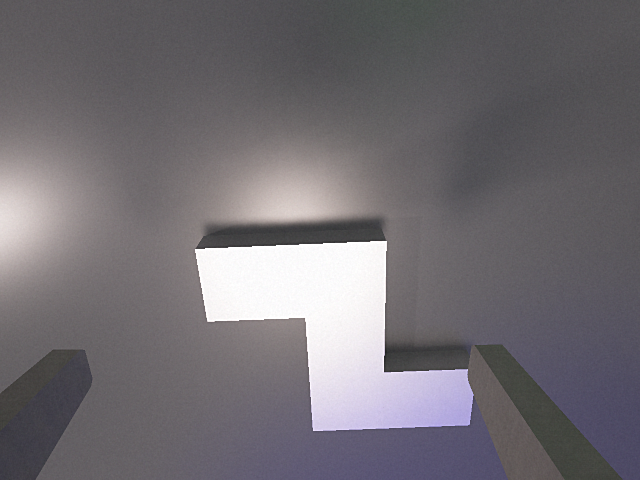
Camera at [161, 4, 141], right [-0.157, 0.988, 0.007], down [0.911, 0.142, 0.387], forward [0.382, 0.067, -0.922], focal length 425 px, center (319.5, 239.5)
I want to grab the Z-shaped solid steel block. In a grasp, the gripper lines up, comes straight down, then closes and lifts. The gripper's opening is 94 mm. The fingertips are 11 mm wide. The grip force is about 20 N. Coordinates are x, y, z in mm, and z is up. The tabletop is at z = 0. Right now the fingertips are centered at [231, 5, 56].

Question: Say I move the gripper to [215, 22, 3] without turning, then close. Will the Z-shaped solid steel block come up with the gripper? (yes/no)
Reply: no

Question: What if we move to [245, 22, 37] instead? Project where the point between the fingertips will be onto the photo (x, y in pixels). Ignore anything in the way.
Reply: [333, 367]
